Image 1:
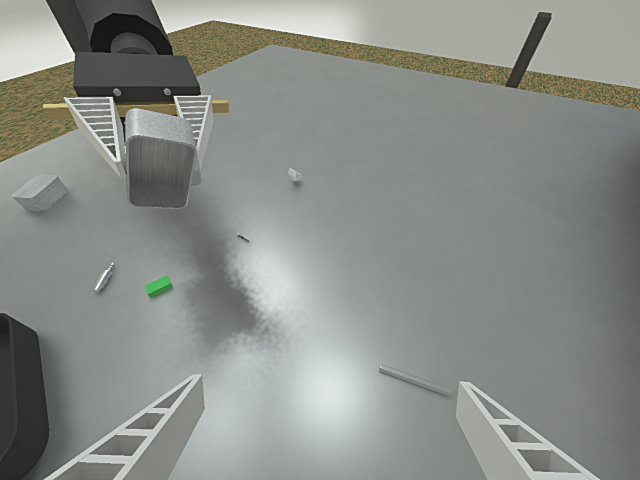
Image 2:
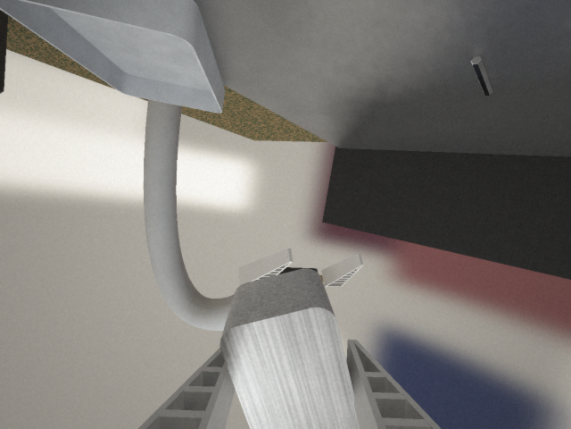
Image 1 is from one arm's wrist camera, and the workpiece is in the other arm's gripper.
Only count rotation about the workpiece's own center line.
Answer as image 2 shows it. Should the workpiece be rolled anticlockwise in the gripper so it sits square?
No
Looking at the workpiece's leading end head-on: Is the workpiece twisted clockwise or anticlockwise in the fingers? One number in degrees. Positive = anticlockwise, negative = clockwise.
-14
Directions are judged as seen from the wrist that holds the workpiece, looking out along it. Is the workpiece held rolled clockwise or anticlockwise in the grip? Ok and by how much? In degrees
Anticlockwise, 14 degrees
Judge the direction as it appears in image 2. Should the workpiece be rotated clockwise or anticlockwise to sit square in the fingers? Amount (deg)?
Clockwise, 14 degrees
